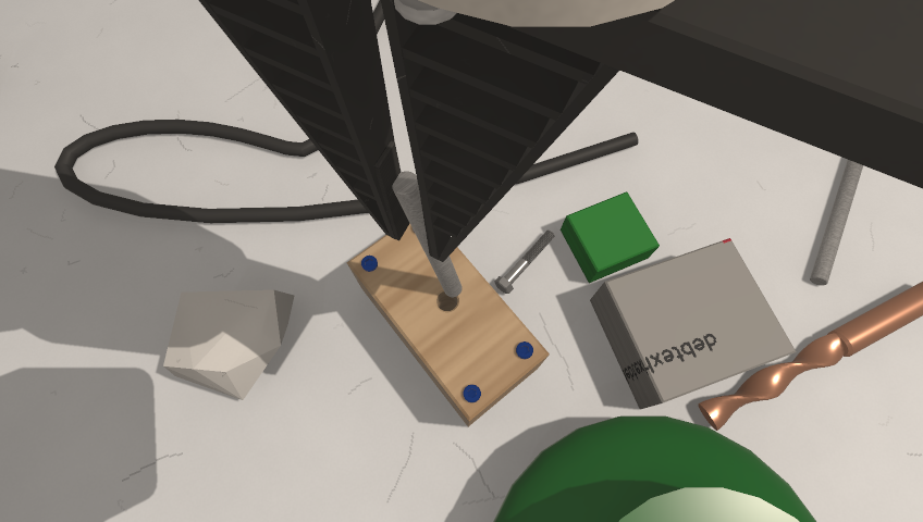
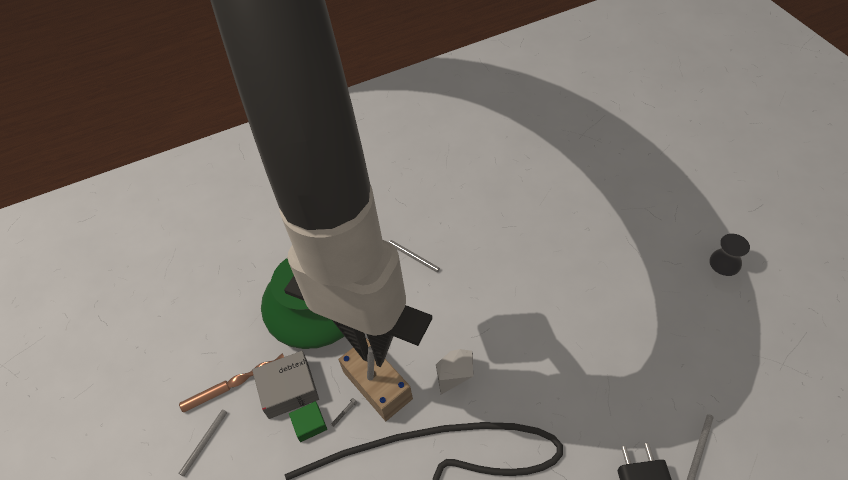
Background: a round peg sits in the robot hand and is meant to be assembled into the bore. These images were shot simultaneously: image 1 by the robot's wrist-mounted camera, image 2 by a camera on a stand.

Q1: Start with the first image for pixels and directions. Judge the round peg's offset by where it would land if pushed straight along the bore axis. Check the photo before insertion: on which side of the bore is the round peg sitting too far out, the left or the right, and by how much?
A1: The right, 2 mm
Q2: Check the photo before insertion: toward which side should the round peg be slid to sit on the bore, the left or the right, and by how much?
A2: The left, 2 mm
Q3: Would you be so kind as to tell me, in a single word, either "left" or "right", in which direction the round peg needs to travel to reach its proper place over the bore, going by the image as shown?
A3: left
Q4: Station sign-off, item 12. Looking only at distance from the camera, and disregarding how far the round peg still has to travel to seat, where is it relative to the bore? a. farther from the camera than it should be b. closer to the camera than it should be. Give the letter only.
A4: a
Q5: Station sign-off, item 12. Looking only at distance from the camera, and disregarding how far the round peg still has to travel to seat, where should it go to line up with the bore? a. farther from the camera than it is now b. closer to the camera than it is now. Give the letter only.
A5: b
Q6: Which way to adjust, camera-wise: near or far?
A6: Near.
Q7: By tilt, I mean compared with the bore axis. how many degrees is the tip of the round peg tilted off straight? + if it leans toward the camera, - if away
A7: +4°
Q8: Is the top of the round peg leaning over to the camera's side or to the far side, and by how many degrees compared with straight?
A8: To the far side, 4 degrees.
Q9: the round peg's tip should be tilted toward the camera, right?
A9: no
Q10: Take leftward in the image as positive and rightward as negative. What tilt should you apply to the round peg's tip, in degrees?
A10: 8°
